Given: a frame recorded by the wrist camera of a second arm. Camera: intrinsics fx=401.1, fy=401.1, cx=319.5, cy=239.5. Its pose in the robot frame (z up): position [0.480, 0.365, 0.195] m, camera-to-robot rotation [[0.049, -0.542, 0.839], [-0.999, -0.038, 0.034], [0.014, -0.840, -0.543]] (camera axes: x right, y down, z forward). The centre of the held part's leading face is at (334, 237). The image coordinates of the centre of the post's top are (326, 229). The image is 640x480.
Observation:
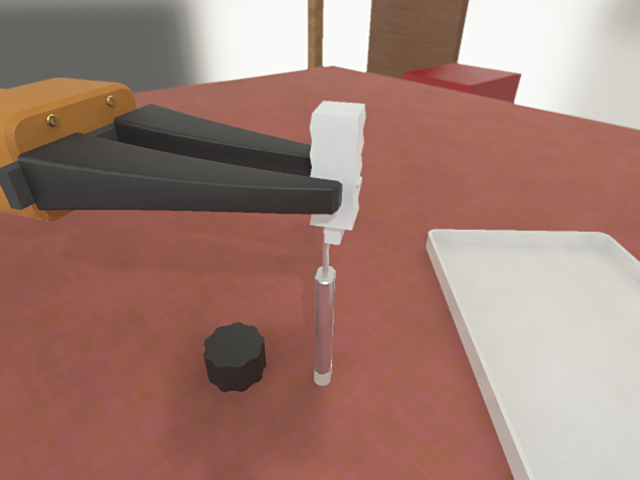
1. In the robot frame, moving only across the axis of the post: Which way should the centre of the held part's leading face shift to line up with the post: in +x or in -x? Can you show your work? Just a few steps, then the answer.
Move right ≈ -3.6 mm, along [0.01, -1.00, 0.00]
Move away from the camera ≈ 6.6 mm, along [1.00, 0.01, 0.00]
x: -3.6 × 0.01 + 6.6 × 1.0 = 6.6 mm
So: +x

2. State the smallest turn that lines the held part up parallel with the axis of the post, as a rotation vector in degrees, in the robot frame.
[0, 0, 0]

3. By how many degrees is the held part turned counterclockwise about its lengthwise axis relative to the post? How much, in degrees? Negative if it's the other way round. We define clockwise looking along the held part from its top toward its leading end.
-5

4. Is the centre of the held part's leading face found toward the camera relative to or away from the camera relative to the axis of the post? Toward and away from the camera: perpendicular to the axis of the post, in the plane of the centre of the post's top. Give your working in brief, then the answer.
Leading end at (334, 237), post at (326, 229)
Gap along the axis ≈ 0.3 mm
Pushed straight on, it lands at (334, 237)
Its miss has a component of 7.9 px toward the camera
Scale that way ≈ 1.19 px/mm
Offset = 7.9 / 1.19 = 6.6 mm
So: toward

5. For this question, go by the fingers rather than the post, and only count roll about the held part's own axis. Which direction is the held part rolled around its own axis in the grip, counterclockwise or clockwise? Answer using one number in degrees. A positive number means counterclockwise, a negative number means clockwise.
4

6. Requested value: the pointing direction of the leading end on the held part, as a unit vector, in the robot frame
[0.00, 0.00, -1.00]

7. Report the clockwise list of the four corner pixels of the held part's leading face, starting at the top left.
(329, 229), (344, 231), (339, 245), (323, 243)

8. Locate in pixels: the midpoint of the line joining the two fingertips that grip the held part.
(348, 183)

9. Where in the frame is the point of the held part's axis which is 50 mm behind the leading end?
(338, 122)

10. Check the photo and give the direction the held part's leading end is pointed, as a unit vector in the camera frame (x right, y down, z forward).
[-0.01, 0.84, 0.54]

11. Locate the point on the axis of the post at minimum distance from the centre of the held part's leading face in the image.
(326, 229)
